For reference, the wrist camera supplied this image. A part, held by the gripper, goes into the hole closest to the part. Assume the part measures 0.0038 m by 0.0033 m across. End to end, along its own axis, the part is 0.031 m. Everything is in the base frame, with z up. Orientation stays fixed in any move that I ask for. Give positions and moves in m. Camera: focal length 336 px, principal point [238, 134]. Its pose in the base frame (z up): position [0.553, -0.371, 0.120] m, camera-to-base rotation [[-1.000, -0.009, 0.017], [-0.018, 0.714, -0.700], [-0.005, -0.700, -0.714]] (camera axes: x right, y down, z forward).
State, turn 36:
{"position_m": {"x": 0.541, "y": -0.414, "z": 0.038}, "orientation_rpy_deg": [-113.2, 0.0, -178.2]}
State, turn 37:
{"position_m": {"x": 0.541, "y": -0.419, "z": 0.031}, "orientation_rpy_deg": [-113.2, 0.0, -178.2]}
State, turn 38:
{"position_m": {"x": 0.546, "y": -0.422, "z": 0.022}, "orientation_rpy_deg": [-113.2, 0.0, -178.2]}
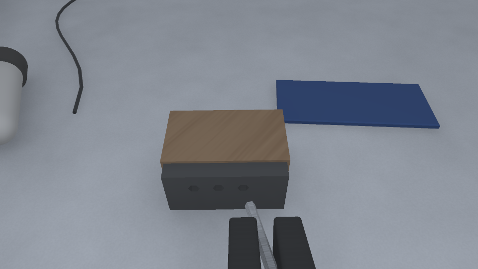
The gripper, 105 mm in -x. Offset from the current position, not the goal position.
{"x": -0.105, "y": 0.000, "z": 0.000}
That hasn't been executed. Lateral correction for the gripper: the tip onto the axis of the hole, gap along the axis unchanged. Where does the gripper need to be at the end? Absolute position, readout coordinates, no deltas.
{"x": 0.548, "y": -0.422, "z": 0.022}
